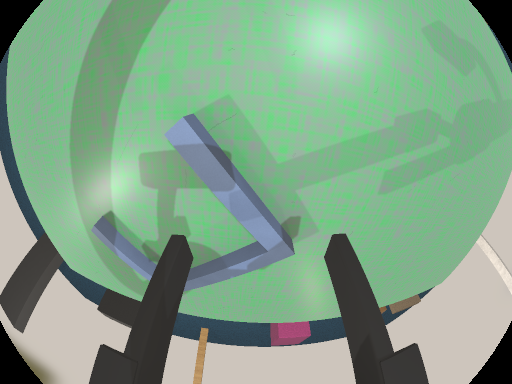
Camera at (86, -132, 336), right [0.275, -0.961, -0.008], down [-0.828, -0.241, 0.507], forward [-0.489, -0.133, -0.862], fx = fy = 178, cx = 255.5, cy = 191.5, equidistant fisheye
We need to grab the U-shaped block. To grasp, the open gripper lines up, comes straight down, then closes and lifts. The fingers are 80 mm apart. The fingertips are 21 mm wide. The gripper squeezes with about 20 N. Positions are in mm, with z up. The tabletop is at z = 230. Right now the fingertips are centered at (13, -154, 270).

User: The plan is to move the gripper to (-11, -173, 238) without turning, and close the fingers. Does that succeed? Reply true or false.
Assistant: true
